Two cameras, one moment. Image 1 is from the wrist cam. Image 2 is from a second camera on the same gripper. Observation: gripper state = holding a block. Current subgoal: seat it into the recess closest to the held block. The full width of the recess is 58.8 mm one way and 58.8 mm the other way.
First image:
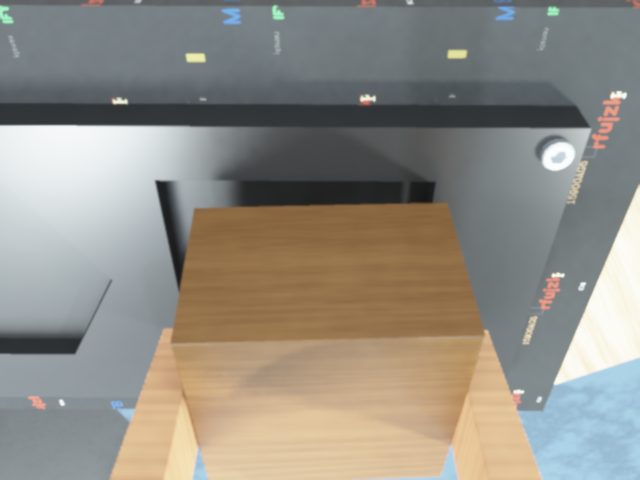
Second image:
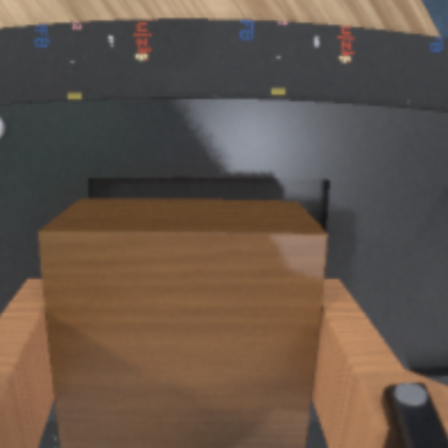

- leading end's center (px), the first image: (320, 288)
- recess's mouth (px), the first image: (298, 281)
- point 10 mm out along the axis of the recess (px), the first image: (296, 312)
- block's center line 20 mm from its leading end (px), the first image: (324, 359)
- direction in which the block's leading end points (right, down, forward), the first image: [-0.03, -0.69, 0.72]
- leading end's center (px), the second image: (187, 301)
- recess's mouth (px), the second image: (208, 291)
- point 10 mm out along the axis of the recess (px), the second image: (210, 307)
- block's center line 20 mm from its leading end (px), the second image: (184, 334)
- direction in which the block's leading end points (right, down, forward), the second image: [0.04, -0.30, 0.95]
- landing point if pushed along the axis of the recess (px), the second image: (187, 295)
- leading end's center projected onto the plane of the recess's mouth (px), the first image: (321, 277)
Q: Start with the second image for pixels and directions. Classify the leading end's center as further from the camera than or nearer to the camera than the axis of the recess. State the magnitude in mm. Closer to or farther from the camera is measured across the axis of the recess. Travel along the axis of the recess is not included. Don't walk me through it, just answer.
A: 1 mm further
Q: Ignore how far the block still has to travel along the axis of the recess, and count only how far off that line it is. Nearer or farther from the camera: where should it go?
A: nearer
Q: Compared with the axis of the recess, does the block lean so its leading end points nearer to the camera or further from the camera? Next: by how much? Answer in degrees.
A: 3° further
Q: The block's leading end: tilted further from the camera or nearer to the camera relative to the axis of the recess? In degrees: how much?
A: 3° further
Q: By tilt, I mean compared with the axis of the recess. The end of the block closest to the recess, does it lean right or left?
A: It leans right.
